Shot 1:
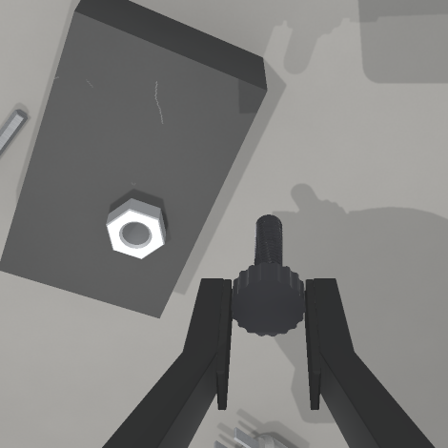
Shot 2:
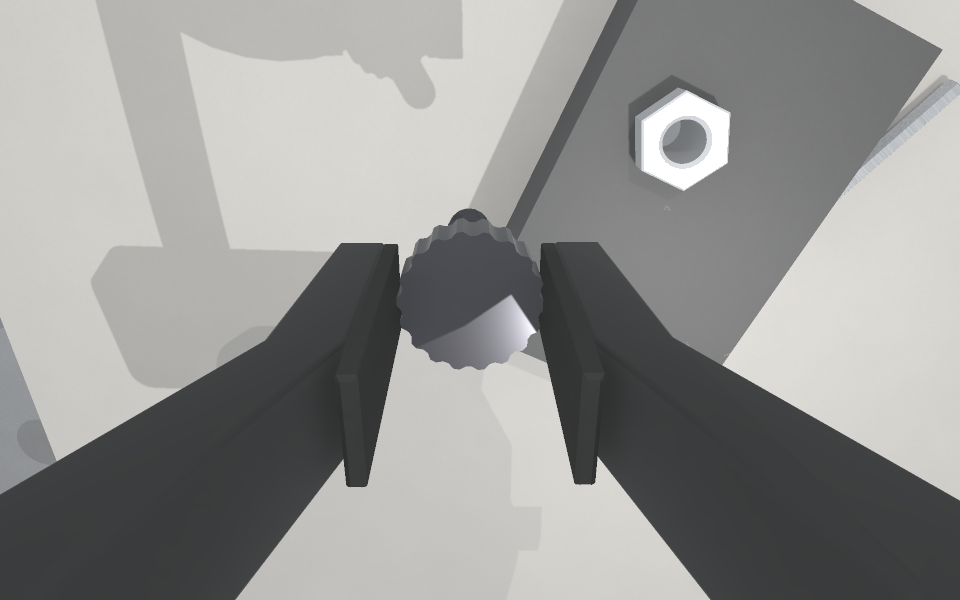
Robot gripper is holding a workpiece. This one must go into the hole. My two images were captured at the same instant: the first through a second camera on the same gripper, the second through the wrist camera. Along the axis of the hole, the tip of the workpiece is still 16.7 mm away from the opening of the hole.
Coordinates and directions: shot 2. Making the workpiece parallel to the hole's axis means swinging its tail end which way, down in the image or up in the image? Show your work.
Tip at (469,229)
30 mm back along its center line: (470,284)
If it were straight, that would be at (458,290)
The difference has a component of 6.0 px up in the image
At about 6.64 px/mm, that's 6.0 / 6.64 = 0.9 mm
Its tail end leans asin(0.9 / 30) = 2° that way, so its tip points down in the image
Final answer: down
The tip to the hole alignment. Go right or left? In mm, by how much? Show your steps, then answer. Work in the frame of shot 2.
Tip at (469,229), hole at (685,142)
Gap along the axis ≈ 16.7 mm
Pushed straight in, it lands at (473,206)
Its miss has a component of 208.4 px left
Scale that way ≈ 4.96 px/mm
Offset = 208.4 / 4.96 = 42.0 mm
Final answer: right, 42.0 mm
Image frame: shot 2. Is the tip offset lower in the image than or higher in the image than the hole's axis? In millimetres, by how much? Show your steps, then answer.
Tip at (469,229), hole at (685,142)
Gap along the axis ≈ 16.7 mm
Pushed straight in, it lands at (473,206)
Its miss has a component of 65.1 px down in the image
Scale that way ≈ 4.93 px/mm
Offset = 65.1 / 4.93 = 13.2 mm
Final answer: lower, 13.2 mm
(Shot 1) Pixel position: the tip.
(268,225)
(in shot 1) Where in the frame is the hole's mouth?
(135,235)
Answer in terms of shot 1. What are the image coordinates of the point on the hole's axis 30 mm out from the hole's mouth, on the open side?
(125,293)
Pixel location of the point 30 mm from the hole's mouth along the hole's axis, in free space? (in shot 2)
(736,174)
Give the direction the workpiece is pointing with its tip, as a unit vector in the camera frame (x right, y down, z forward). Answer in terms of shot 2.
[-0.02, -0.36, 0.93]
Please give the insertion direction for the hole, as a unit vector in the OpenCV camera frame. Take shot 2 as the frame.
[0.04, -0.39, 0.92]
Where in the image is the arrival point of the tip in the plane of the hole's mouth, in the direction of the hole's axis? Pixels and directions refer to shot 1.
(266,196)
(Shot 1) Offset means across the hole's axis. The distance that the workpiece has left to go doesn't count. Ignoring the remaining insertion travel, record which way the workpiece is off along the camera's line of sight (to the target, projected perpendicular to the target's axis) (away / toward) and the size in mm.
Toward, 17.2 mm
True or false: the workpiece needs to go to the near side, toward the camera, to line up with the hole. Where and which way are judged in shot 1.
False
